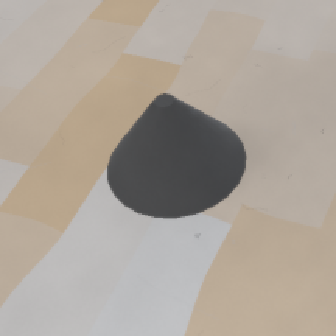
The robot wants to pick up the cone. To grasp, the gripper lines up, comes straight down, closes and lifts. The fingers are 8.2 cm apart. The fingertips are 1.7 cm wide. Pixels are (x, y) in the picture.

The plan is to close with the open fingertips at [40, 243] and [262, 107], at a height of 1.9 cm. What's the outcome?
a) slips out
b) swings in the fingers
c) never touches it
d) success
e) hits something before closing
a
